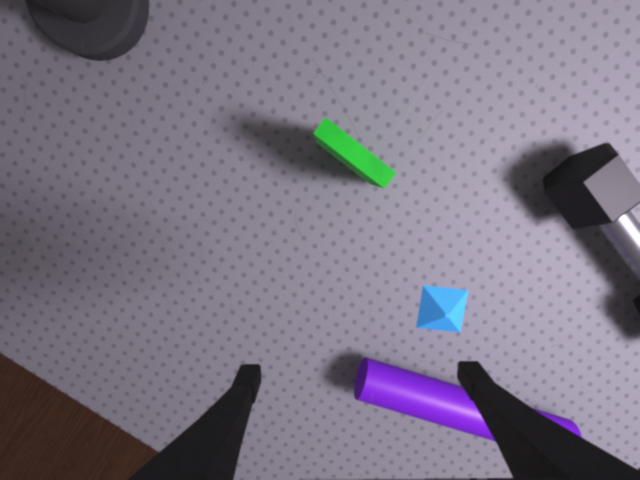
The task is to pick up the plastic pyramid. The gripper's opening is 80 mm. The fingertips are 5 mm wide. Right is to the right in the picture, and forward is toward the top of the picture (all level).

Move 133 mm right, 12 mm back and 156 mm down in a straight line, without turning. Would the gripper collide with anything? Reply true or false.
false
